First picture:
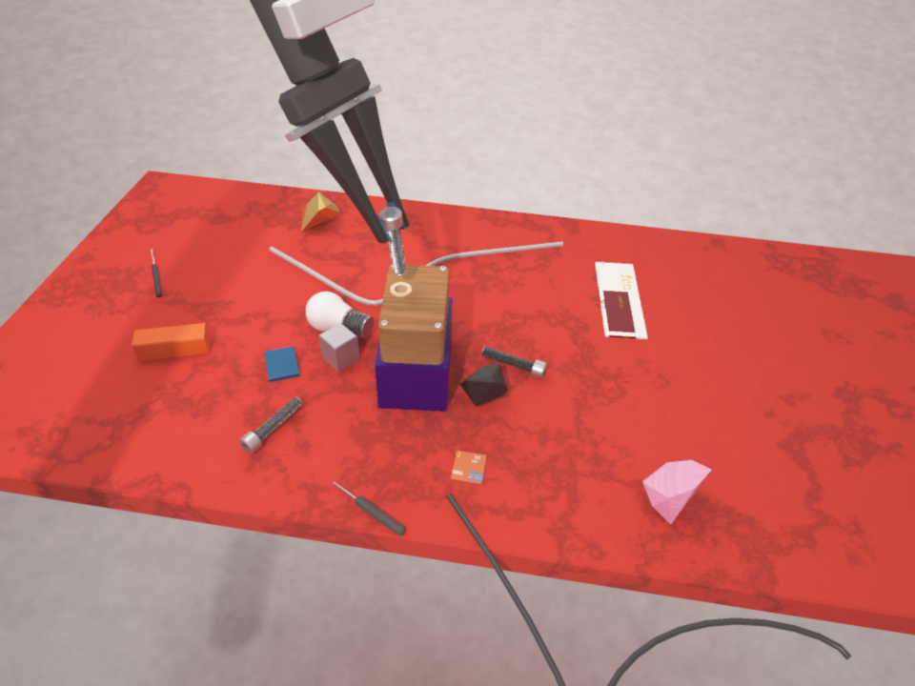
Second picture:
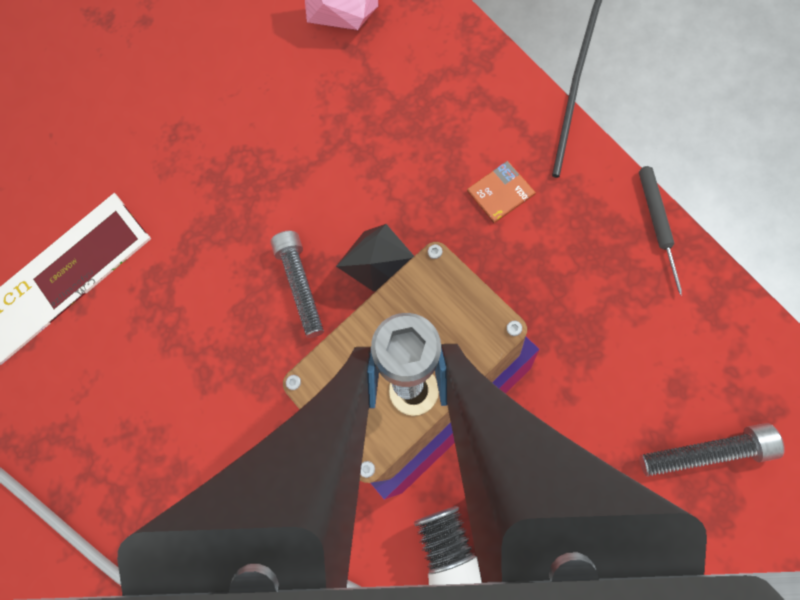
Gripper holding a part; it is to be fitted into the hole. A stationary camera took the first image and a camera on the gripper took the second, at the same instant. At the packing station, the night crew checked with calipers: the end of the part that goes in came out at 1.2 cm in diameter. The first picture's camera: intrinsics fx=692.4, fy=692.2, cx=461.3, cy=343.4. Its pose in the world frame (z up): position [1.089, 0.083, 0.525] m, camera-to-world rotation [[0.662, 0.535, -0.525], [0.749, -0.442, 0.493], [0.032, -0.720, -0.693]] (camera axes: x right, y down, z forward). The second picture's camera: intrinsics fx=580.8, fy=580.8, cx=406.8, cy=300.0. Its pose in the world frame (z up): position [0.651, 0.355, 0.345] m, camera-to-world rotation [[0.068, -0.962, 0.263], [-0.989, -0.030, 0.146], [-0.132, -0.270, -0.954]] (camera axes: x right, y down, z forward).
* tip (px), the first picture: [400, 271]
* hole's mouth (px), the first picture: [400, 288]
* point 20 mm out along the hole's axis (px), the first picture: [400, 272]
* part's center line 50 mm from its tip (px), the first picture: [393, 229]
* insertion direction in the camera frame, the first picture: [-0.03, 0.72, 0.69]
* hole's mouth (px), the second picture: [413, 390]
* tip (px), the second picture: [407, 383]
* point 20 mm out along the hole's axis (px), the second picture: [407, 383]
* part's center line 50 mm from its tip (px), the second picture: [406, 359]
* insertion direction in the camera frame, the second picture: [0.13, 0.27, 0.95]
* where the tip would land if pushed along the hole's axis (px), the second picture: [413, 390]
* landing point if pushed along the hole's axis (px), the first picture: [400, 288]
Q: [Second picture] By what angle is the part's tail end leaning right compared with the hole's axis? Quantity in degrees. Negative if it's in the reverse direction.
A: 7
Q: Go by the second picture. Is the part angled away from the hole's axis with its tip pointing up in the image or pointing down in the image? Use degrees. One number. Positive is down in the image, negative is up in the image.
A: 1
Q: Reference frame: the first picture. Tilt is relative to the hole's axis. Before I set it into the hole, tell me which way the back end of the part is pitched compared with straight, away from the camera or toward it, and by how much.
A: Toward the camera by 5°
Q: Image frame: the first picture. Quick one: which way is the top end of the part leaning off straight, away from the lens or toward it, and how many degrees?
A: Toward the lens, 5°
